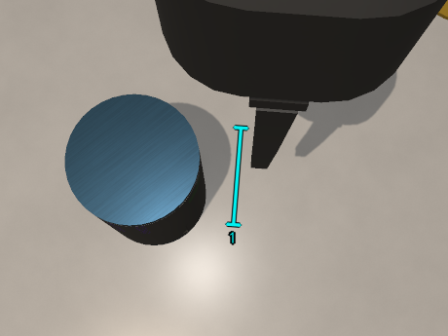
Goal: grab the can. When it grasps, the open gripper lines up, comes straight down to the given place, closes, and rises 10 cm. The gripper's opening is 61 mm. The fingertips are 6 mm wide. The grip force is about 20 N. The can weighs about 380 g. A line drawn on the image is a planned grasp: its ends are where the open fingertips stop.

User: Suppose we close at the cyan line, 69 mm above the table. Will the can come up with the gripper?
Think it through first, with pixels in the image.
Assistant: Open fingertips: [233, 224] and [241, 127]
Way in: clear.
Between the pads: nothing. They close 18 mm to the side of it.
Answer: No
